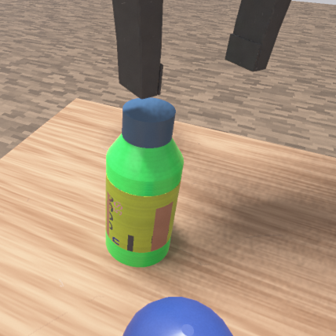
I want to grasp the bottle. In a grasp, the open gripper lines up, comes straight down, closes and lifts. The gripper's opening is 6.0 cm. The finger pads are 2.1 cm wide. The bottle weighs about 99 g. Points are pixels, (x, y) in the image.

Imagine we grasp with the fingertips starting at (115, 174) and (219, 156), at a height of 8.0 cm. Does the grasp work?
No.
